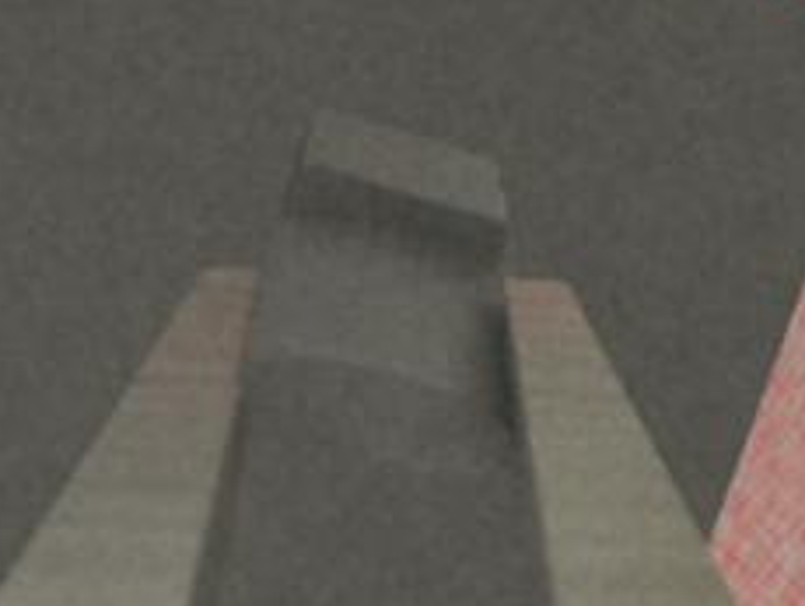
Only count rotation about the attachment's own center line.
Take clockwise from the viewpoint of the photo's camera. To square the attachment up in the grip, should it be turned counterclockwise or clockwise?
counterclockwise
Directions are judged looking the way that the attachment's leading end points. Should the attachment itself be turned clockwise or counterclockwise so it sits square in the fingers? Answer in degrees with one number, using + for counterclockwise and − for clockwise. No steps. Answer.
16
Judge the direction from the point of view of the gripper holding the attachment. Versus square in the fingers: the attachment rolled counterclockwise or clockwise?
clockwise
